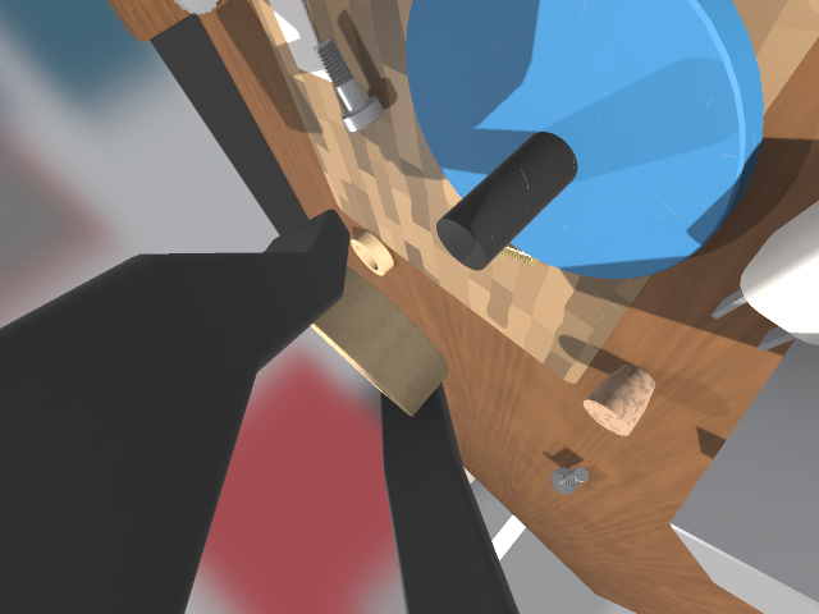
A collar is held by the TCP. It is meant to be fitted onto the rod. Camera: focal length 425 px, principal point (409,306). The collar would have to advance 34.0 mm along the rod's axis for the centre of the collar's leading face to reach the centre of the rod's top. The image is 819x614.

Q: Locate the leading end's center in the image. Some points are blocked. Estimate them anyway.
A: (383,316)
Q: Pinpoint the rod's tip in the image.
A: (460,245)
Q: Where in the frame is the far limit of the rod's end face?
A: (450,254)
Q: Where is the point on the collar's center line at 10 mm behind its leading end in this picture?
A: (353,348)
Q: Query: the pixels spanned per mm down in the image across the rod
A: 3.5
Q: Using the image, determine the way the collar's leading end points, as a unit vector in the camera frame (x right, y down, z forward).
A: [0.66, -0.72, 0.21]
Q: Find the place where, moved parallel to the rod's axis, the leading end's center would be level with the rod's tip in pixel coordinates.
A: (480,223)
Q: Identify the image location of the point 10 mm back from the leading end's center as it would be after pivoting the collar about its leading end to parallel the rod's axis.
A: (351,346)
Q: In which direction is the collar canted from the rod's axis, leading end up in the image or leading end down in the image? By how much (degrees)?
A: 3° up
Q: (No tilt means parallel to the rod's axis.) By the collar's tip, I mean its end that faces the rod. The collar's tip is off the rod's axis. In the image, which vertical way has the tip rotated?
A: Up
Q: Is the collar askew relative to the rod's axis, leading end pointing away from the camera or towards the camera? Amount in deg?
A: 2° towards
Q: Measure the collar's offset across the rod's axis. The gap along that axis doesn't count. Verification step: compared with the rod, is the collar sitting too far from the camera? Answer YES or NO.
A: NO
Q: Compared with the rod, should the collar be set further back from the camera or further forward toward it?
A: Further back
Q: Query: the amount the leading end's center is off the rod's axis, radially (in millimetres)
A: 17.1
